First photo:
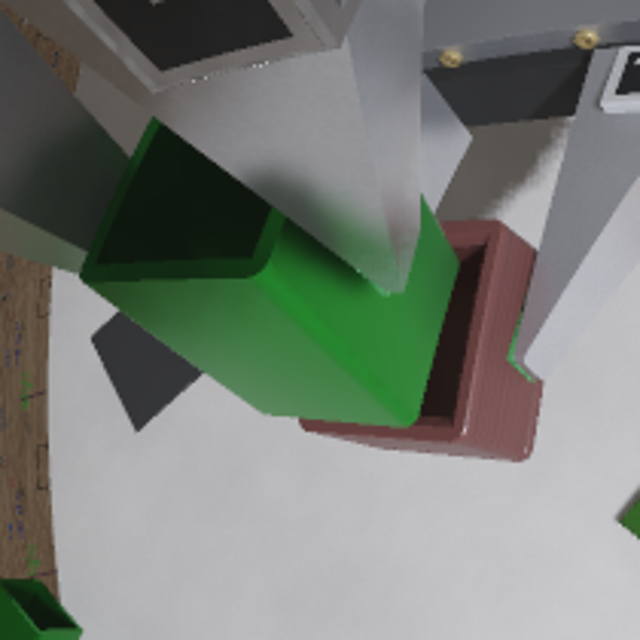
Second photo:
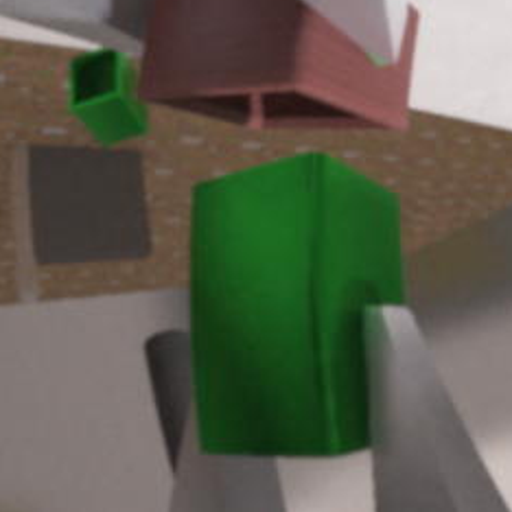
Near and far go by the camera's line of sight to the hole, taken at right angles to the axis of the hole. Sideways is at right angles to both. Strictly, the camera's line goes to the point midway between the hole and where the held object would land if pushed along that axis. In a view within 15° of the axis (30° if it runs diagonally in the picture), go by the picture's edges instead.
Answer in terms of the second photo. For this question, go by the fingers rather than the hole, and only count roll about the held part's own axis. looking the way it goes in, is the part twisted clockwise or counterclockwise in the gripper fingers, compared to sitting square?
clockwise
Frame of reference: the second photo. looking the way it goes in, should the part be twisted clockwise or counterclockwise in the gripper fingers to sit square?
counterclockwise
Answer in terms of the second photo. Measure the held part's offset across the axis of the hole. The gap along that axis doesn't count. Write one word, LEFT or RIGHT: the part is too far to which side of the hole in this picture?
RIGHT
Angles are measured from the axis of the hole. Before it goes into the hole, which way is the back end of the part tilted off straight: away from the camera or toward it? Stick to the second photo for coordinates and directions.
The back end is tilted 17° toward the camera.
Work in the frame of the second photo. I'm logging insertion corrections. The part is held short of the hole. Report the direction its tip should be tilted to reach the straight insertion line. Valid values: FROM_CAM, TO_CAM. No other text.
TO_CAM
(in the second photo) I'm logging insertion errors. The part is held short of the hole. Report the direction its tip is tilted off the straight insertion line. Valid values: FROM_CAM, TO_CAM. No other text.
FROM_CAM
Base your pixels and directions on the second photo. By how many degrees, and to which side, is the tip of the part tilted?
3° to the left
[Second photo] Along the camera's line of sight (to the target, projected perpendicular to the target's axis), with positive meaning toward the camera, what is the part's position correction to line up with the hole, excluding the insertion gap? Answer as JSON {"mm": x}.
{"mm": 1}
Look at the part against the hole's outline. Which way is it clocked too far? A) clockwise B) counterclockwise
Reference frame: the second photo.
B
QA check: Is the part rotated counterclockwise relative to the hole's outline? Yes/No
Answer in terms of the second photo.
Yes
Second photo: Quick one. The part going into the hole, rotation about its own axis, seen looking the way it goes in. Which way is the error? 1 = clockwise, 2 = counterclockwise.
2
